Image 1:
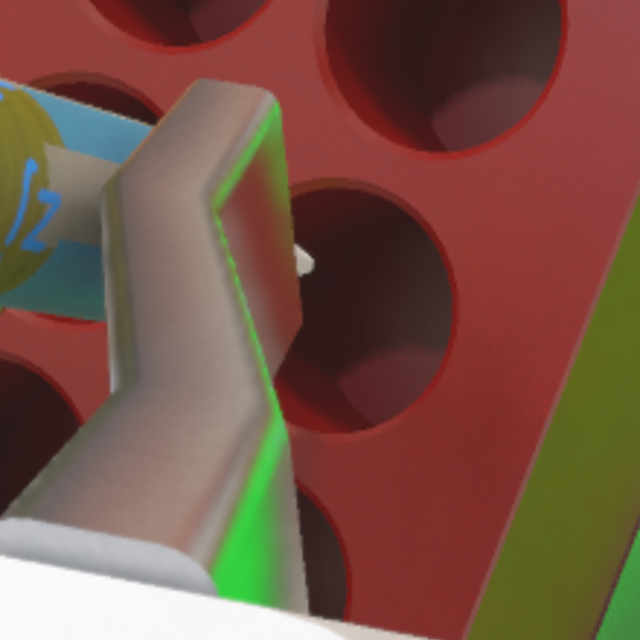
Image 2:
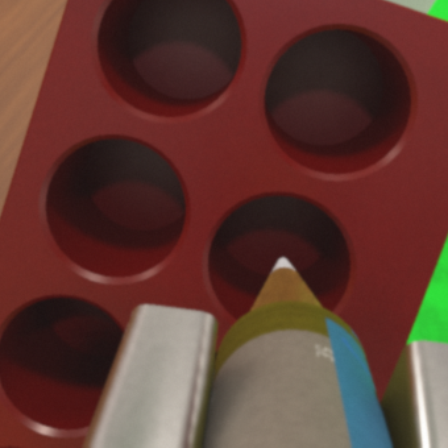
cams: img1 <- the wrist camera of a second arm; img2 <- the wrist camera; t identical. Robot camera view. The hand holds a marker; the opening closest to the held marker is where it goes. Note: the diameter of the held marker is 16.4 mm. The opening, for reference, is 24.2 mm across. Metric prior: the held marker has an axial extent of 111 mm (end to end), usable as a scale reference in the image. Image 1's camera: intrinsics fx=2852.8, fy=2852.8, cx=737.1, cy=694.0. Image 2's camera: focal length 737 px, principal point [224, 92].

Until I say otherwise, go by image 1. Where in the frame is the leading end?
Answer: [305, 264]
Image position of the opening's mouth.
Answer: [332, 310]
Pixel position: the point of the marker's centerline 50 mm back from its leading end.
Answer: [69, 210]
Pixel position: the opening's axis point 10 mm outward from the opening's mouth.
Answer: [295, 303]
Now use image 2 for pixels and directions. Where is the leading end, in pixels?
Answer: [283, 262]
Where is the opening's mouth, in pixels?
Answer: [278, 267]
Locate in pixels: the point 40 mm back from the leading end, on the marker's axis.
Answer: [292, 392]
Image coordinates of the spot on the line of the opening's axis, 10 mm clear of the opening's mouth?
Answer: [280, 288]
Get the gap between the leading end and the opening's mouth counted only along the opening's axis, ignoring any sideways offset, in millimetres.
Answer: 8.9 mm
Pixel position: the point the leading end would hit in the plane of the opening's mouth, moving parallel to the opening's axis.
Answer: [281, 245]
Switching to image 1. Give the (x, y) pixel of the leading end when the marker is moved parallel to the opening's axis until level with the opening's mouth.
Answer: [338, 272]
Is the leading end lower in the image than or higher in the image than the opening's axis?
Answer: higher
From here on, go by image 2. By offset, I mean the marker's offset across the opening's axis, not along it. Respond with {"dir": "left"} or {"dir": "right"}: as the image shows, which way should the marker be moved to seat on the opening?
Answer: {"dir": "left"}
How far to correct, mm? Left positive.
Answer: 0.7 mm
